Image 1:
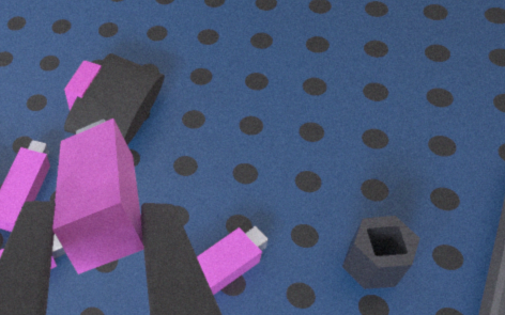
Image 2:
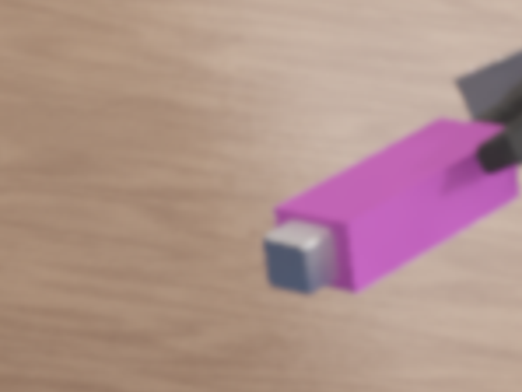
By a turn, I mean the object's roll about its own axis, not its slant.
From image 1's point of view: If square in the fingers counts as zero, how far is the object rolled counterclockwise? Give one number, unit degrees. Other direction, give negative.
25.9

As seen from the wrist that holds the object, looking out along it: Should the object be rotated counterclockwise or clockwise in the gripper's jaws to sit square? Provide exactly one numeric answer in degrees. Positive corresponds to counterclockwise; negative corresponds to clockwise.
-25.9

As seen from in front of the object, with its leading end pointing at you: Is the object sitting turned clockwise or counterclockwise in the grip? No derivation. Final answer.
Clockwise
